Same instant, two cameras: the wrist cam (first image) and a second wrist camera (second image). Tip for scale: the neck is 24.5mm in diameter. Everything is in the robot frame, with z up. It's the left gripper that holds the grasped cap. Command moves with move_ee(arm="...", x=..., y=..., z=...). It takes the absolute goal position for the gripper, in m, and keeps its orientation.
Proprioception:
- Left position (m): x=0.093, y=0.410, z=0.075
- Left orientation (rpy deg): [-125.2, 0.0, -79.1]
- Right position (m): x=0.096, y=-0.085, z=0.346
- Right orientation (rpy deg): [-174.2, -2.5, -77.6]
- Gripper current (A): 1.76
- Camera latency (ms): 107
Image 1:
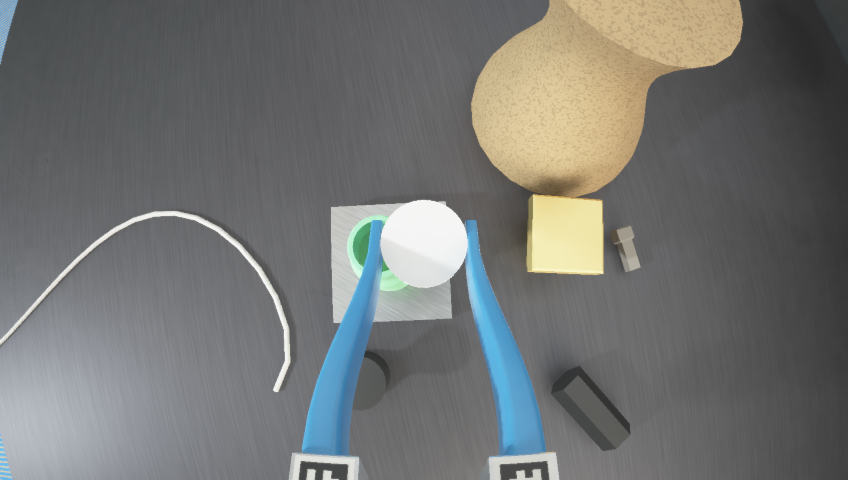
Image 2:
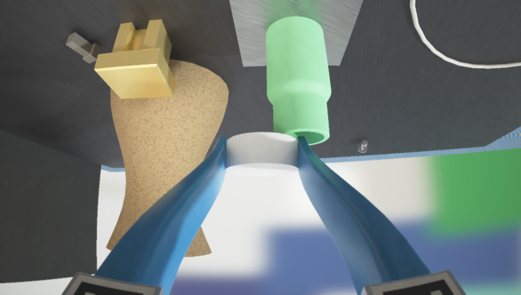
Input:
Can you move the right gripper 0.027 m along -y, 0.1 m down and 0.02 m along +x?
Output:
move_ee(arm="right", x=0.116, y=-0.112, z=0.246)
